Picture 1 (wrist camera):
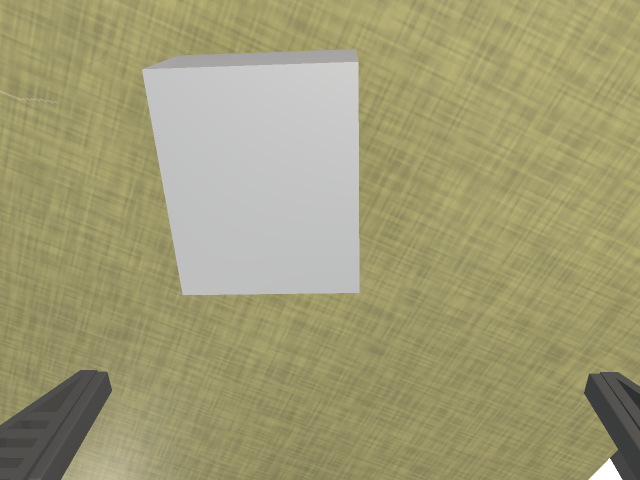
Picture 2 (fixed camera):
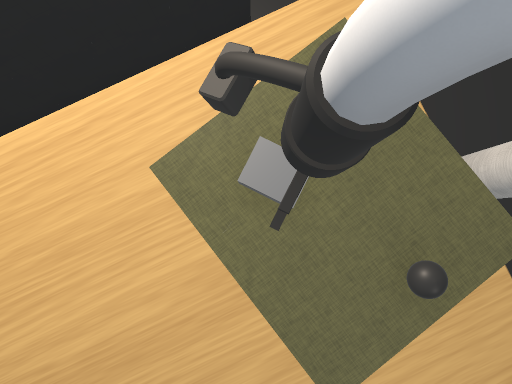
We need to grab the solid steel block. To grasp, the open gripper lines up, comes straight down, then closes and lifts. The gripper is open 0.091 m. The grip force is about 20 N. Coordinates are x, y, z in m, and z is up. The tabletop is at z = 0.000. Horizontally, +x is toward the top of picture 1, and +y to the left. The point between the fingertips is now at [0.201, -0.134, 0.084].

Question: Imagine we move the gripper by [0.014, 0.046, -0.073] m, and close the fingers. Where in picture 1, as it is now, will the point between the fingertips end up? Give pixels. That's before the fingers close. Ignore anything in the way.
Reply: [196, 181]

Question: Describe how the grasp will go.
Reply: A finger hits the solid steel block on the way in.

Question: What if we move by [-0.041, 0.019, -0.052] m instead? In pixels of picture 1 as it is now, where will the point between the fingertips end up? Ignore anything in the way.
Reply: [280, 367]

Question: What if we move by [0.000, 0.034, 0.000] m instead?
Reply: [169, 376]

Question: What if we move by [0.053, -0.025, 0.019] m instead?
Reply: [582, 134]

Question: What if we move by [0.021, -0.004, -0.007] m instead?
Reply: [368, 269]
